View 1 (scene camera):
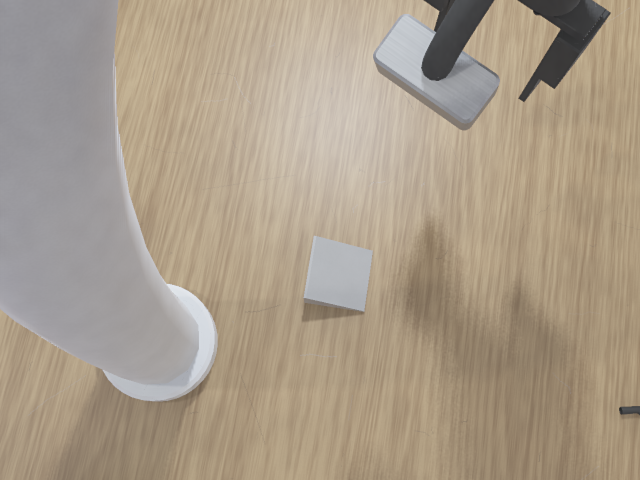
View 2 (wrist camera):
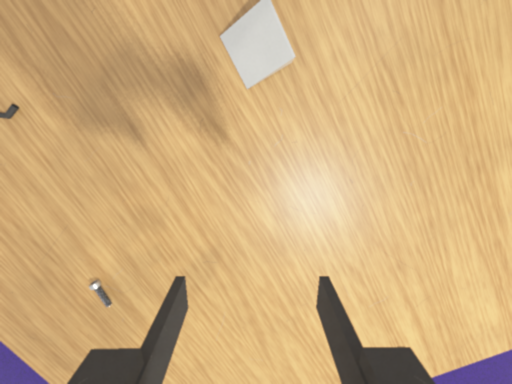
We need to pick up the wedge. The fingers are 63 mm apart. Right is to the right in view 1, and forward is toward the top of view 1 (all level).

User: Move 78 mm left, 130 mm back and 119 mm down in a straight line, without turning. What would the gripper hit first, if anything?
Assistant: Nothing
